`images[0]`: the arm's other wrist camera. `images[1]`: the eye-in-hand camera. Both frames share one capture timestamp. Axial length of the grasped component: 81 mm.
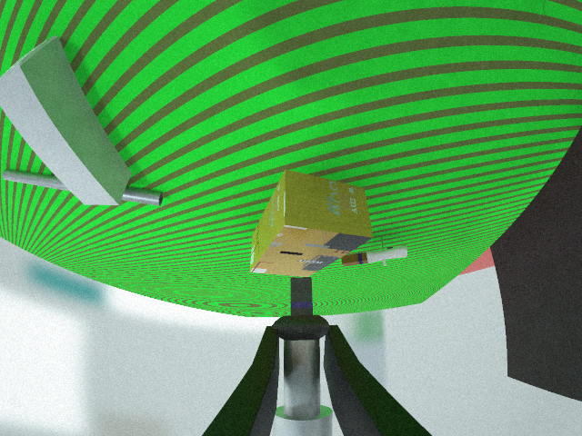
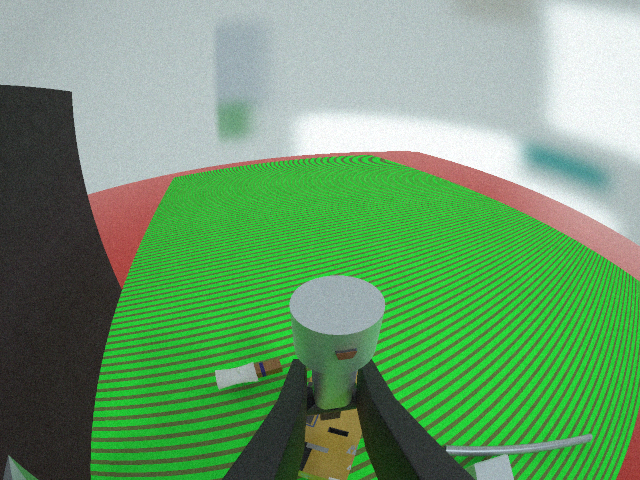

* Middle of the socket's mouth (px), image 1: (291, 253)
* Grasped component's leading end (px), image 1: (301, 277)
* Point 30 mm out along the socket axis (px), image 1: (291, 319)
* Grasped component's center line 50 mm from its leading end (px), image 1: (302, 385)
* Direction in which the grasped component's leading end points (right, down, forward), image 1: [0.00, -0.88, 0.47]
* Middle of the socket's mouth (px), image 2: (338, 431)
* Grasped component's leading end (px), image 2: (330, 417)
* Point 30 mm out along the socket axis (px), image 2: (341, 410)
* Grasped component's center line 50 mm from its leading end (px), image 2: (333, 365)
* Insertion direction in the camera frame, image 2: [0.00, 0.88, 0.47]
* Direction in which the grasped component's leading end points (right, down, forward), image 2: [0.00, 0.88, 0.47]
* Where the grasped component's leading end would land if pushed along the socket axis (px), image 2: (329, 424)
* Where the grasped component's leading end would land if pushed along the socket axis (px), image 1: (300, 256)
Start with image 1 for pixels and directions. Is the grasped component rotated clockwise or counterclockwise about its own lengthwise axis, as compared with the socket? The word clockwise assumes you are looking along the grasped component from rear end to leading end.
Counterclockwise
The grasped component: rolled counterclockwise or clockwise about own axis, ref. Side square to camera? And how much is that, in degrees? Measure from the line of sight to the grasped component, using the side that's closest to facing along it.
Counterclockwise, 6 degrees
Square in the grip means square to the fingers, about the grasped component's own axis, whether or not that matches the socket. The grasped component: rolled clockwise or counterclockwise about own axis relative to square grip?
Counterclockwise
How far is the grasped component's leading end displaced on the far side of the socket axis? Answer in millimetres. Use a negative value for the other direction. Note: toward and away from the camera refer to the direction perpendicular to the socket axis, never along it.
5
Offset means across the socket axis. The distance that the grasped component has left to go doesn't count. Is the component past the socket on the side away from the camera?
Yes
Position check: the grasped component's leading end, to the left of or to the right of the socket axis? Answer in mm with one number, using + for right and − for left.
4
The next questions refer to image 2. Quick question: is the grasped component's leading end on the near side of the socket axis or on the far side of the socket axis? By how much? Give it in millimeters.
Far side, 4 mm
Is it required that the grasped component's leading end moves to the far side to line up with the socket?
No
